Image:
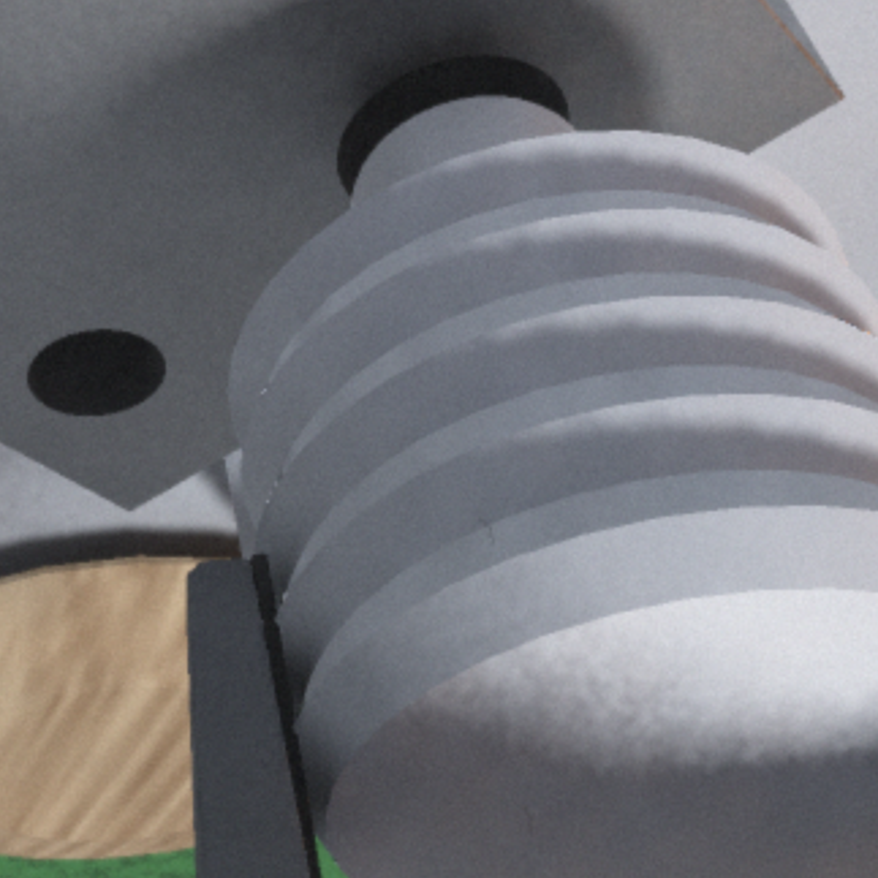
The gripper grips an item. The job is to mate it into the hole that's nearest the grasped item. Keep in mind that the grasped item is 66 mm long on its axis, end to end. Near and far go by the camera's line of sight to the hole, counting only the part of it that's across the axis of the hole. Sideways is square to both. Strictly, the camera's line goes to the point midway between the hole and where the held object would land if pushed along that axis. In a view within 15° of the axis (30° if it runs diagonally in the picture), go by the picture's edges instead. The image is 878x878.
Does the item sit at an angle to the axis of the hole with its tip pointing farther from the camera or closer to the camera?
Farther
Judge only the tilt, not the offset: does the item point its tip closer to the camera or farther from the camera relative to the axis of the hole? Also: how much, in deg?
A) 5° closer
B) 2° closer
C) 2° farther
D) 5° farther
D
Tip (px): [466, 184]
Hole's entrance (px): [452, 144]
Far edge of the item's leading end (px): [491, 257]
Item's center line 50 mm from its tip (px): [611, 600]
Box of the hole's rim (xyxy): [336, 55, 568, 223]
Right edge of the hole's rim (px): [567, 104]
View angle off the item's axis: 44°
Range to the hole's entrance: 17.0 cm
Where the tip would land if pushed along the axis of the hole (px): [452, 143]
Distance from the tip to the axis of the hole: 0.1 mm
